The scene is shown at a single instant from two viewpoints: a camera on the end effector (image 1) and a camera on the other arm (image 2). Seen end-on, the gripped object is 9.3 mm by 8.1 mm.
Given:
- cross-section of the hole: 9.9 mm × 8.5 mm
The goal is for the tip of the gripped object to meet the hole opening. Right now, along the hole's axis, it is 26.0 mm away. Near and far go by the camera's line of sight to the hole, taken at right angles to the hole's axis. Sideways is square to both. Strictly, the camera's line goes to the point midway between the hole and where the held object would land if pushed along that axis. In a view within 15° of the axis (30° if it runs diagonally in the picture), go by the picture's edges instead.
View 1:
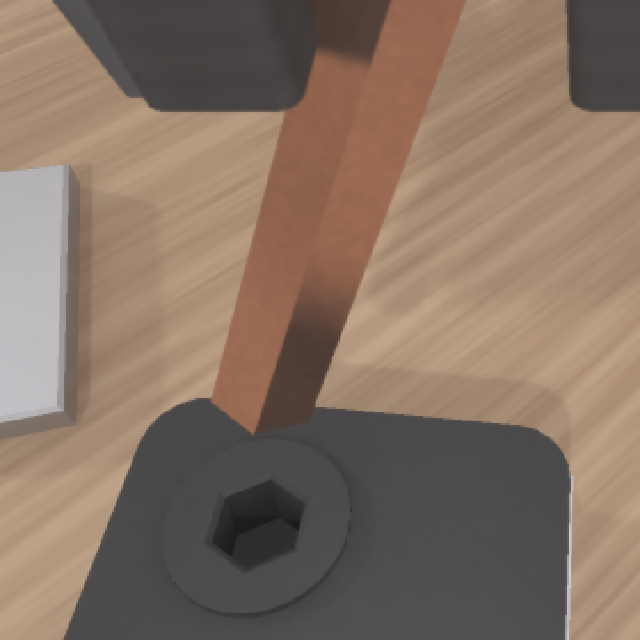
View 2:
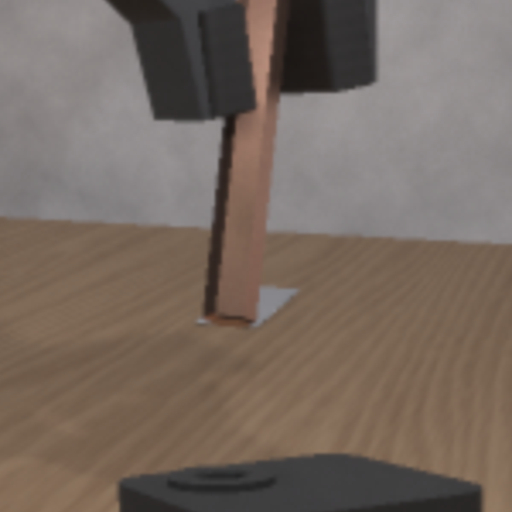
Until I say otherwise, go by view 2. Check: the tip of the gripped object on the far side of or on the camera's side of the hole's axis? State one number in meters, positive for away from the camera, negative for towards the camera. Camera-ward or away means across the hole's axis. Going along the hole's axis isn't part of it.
0.0023

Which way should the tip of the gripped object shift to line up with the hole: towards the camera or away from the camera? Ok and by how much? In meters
towards, 0.0023 m

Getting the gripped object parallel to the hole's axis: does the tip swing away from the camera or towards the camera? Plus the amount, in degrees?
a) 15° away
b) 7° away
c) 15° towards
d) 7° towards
a

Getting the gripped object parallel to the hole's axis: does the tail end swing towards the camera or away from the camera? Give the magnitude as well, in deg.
towards, 15°

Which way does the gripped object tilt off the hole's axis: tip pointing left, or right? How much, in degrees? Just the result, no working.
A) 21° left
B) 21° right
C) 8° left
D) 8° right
C

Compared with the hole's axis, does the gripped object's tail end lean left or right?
right
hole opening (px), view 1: (258, 520)
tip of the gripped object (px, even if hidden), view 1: (265, 393)
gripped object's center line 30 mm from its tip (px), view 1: (349, 127)
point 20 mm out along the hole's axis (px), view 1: (234, 432)
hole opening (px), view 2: (220, 474)
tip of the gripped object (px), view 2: (228, 322)
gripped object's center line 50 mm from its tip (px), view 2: (258, 46)
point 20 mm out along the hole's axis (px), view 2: (216, 359)
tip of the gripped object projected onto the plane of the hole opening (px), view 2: (234, 471)
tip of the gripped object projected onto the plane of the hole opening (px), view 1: (291, 514)

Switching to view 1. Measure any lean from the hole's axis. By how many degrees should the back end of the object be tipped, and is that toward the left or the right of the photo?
17°, toward the left.
